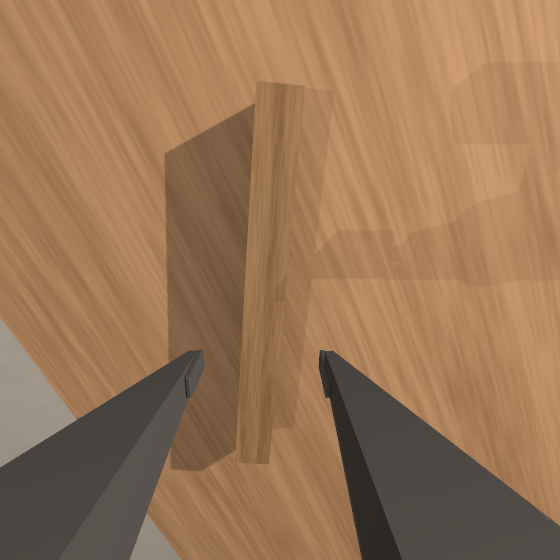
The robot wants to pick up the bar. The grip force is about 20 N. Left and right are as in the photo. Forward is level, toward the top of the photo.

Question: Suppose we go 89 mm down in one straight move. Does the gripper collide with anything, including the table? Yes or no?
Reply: Yes
